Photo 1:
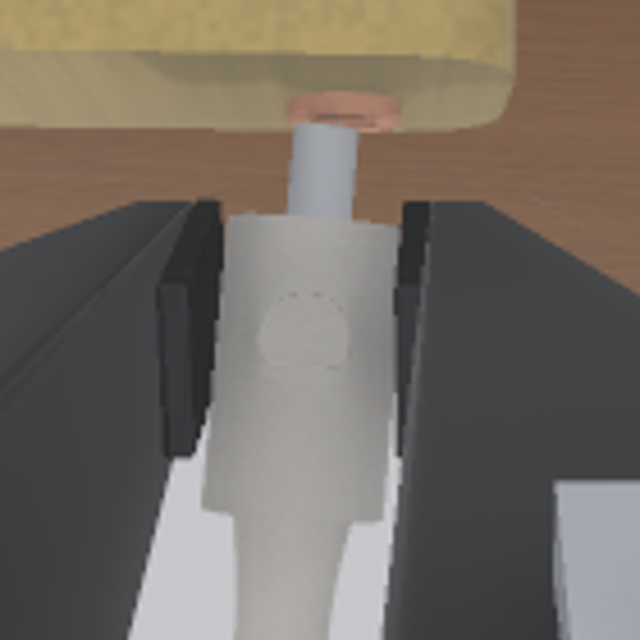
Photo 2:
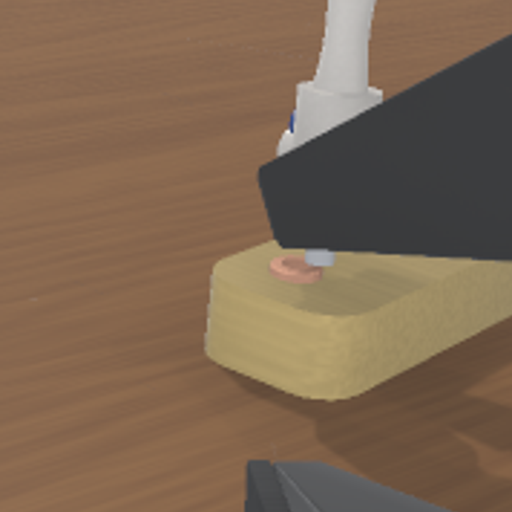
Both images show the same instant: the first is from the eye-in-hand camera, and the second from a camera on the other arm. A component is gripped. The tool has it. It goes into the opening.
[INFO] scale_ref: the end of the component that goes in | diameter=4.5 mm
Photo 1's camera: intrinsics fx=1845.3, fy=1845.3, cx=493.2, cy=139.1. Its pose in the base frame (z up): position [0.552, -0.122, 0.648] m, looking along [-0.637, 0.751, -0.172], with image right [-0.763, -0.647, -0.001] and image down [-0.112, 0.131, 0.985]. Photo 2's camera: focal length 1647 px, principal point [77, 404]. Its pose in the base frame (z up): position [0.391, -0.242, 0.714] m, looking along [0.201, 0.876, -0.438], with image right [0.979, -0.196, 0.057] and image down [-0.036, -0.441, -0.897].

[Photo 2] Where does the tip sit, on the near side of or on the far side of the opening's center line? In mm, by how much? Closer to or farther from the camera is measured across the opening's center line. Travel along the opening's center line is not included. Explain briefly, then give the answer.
Photo 2: tip at [319, 262], opening at [296, 264]
Photo 1: tip at [326, 128], opening at [343, 124]
Let g be the gap along the axis, d the offset away from photo 2's camera, and s the offset to the right in photo 2
s ≈ 3.4 mm
In photo 2 it looks 0.6 mm out along the axis: 0.94 g + 0.35 d = 0.6
In photo 1 it looks -1.2 mm across the axis (right is positive): -0.84 d - 0.55 s = -1.2
Solving: g = 0.9 mm, d = -0.8 mm
Final answer: Near side, 0.8 mm
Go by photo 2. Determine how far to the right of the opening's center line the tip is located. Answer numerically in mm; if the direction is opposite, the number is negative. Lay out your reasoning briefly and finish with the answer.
Tip at [319, 262], opening at [296, 264]
Gap along the axis ≈ 0.9 mm
Pushed straight in, it lands at [318, 268]
Its miss has a component of 22.1 px right
Scale that way ≈ 6.54 px/mm
Offset = 22.1 / 6.54 = 3.4 mm
Final answer: 3.4
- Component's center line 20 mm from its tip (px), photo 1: [300, 416]
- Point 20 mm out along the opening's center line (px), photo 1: [339, 405]
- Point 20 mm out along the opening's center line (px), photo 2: [312, 138]
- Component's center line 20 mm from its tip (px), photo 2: [335, 132]
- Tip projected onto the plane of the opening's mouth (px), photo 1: [326, 115]
